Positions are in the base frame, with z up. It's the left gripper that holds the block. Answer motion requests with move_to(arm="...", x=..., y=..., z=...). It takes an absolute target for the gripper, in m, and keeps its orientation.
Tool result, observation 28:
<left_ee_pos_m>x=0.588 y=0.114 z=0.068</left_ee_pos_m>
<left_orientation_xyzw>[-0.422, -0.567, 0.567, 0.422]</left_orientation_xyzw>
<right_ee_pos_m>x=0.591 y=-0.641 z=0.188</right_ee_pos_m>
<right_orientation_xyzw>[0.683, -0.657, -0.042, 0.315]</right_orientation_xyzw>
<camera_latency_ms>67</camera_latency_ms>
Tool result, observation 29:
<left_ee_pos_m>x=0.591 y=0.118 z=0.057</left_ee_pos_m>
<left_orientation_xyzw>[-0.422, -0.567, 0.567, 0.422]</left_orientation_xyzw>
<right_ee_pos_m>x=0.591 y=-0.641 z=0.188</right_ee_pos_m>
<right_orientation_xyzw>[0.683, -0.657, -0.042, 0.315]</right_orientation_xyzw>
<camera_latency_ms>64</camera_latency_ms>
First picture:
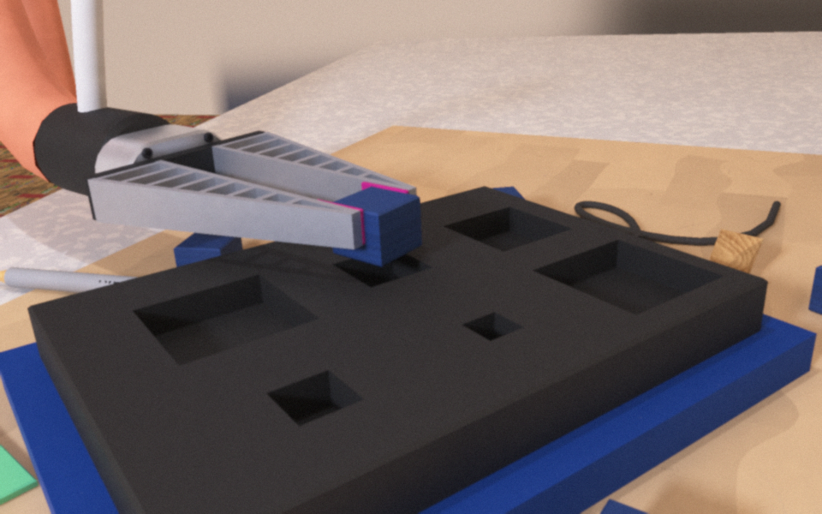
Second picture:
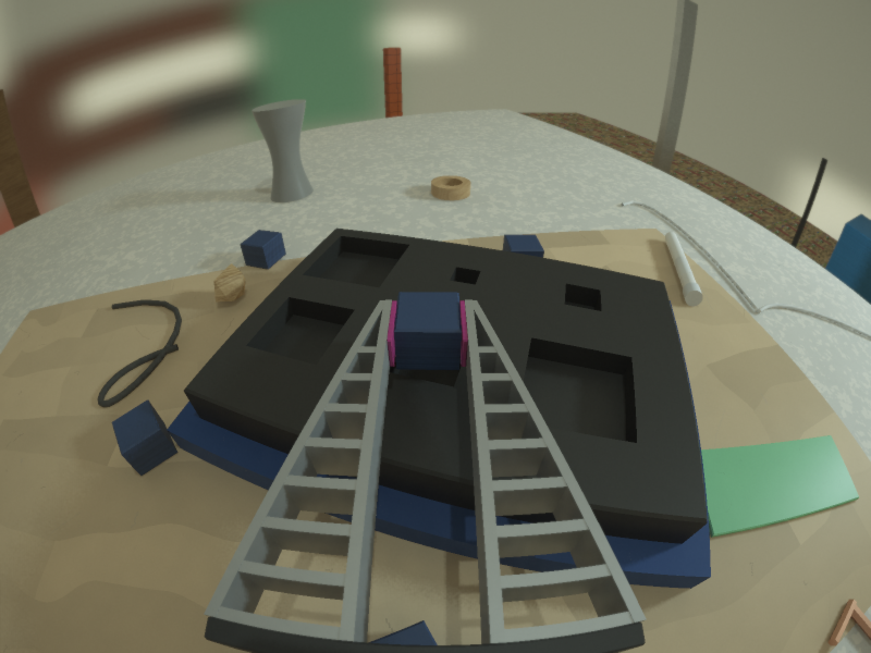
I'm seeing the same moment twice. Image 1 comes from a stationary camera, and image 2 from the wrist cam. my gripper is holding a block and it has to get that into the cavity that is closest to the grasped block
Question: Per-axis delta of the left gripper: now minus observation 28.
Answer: x=0.003 y=0.004 z=-0.011
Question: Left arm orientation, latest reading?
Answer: [-0.422, -0.567, 0.567, 0.422]
